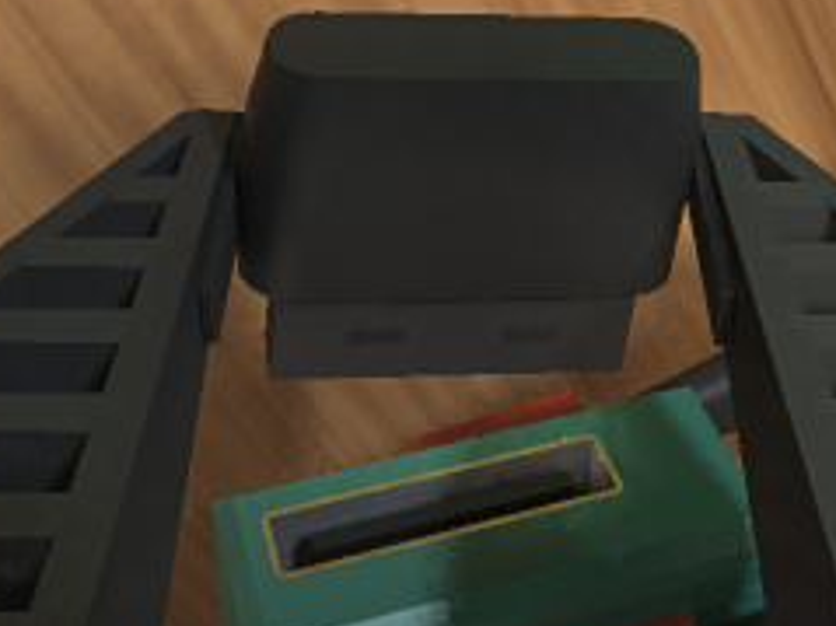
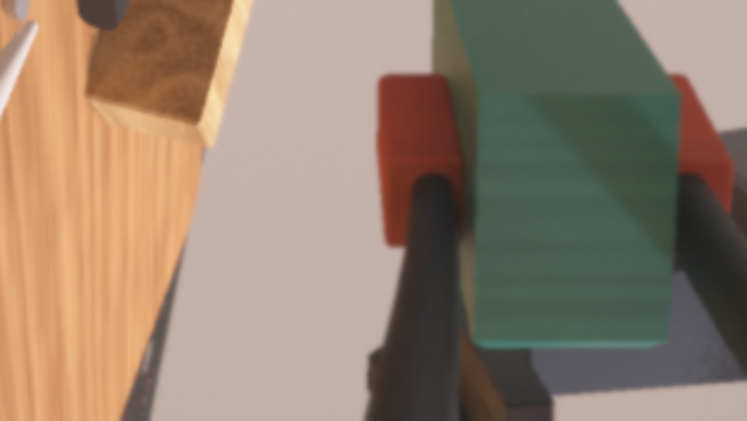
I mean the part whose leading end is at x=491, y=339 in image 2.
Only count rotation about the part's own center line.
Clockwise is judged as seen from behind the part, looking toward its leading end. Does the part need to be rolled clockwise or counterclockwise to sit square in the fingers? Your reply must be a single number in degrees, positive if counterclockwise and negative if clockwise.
-9
